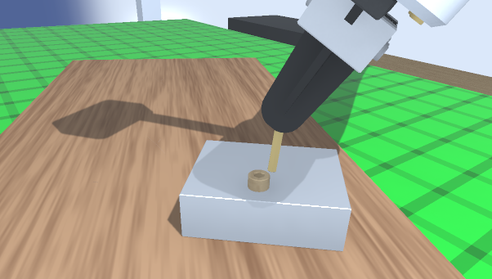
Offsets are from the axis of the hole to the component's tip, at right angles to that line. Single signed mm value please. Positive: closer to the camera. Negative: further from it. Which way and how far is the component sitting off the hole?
2.5
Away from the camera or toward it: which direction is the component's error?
Toward the camera.
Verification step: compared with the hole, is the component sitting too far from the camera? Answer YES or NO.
NO
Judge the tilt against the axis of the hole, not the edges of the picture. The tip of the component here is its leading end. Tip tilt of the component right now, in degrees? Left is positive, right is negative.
+6°
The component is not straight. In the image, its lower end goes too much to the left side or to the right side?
left
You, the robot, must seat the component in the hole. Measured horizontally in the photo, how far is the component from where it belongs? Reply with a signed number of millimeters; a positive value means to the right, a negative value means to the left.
+5.9 mm
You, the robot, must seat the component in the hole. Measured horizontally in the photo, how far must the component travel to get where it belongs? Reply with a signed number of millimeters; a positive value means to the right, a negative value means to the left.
-5.9 mm
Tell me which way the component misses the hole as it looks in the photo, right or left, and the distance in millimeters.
Right, 5.9 millimeters
